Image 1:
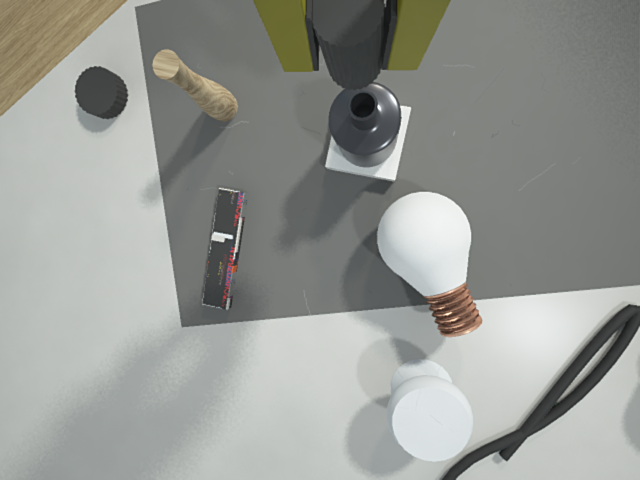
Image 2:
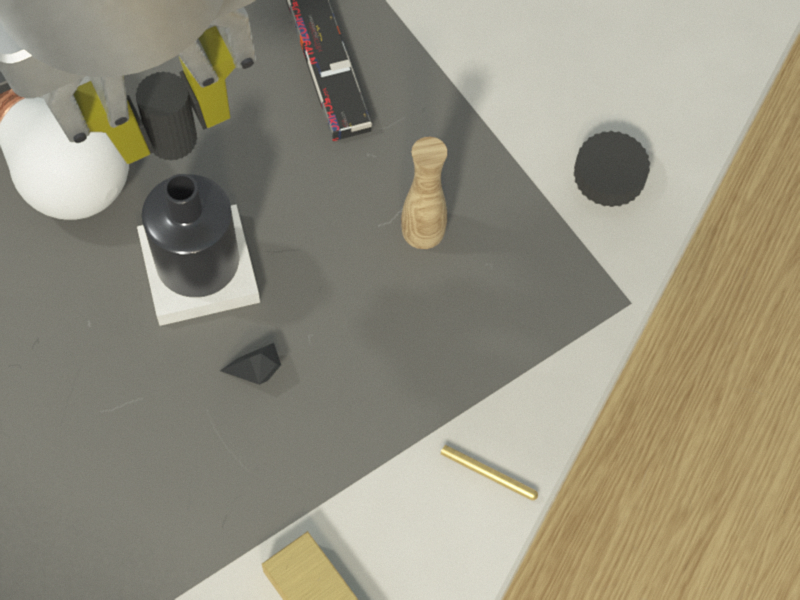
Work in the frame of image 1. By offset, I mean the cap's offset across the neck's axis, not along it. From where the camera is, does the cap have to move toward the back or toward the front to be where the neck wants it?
front
